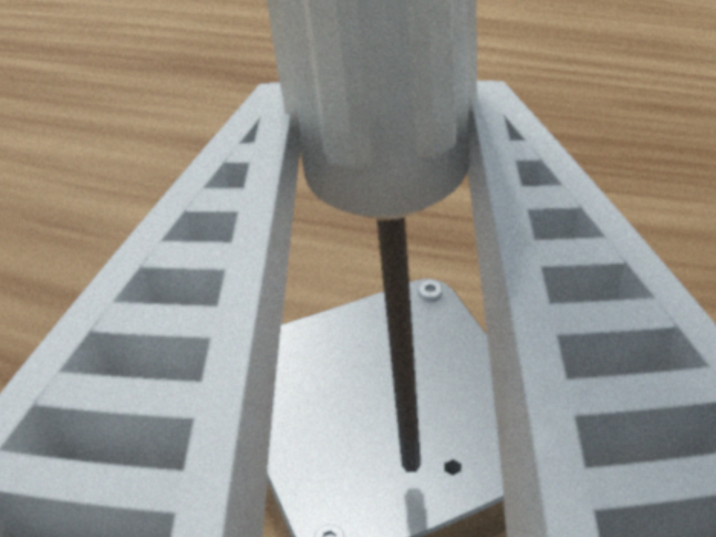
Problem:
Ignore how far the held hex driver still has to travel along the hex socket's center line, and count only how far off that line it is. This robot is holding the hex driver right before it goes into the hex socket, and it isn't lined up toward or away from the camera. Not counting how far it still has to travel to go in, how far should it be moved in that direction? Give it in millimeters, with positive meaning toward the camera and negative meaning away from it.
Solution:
-3.9 mm
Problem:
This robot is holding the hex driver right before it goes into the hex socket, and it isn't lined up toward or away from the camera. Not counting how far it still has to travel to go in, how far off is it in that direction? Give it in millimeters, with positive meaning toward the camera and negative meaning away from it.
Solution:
+3.9 mm
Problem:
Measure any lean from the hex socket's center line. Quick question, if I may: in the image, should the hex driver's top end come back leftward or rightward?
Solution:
It should come back 3.2° rightward.
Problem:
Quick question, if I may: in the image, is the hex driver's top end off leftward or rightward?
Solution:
It is off 3.2° leftward.
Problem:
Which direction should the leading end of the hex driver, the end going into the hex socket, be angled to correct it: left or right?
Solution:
left
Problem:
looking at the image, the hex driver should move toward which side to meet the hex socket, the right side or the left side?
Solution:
the right side
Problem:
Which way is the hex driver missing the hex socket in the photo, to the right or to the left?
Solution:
It's missing it to the left.
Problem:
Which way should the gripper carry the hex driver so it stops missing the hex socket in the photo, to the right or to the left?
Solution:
It should carry it to the right.
